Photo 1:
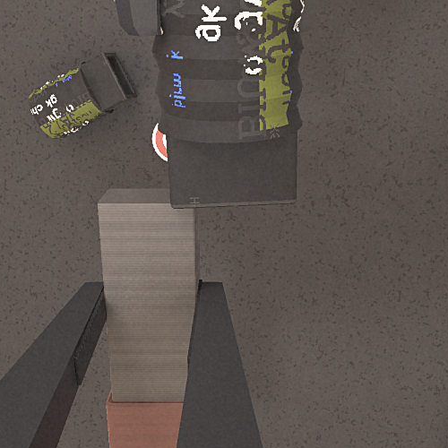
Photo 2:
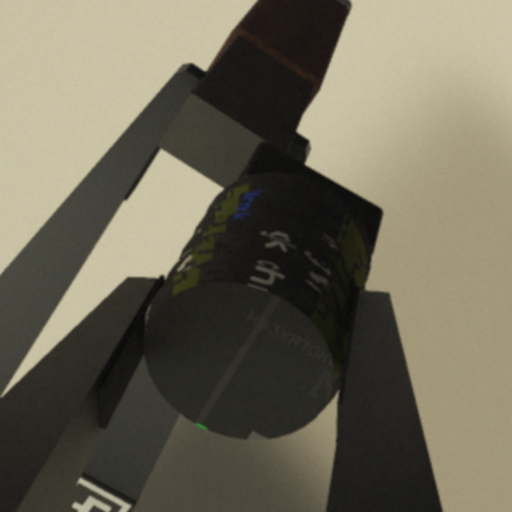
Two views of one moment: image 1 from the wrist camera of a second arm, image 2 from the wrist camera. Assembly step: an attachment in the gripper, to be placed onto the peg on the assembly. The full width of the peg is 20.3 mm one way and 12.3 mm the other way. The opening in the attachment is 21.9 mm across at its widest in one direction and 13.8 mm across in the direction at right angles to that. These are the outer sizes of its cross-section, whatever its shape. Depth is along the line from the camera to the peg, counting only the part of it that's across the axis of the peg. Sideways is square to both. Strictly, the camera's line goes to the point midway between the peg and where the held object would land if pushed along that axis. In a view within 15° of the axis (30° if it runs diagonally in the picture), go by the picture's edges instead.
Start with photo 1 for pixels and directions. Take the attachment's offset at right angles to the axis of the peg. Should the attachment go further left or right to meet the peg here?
left

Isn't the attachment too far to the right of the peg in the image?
Yes

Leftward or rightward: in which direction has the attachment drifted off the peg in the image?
Rightward

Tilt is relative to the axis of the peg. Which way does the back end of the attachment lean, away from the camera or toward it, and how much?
Toward the camera, 5 degrees.

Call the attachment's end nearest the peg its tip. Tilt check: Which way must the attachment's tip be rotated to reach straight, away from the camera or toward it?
The tip must be rotated 5° toward the camera.

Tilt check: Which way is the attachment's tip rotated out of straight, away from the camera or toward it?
The tip is rotated 5° away from the camera.

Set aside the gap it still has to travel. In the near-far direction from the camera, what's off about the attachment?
It's too near the camera.

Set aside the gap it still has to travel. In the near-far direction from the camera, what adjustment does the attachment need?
Move it farther from the camera.

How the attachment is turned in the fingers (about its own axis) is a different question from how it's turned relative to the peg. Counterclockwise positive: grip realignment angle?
+28°

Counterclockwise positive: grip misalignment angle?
-28°

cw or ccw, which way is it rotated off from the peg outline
ccw

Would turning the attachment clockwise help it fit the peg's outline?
Yes.

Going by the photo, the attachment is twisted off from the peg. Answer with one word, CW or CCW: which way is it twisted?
CCW
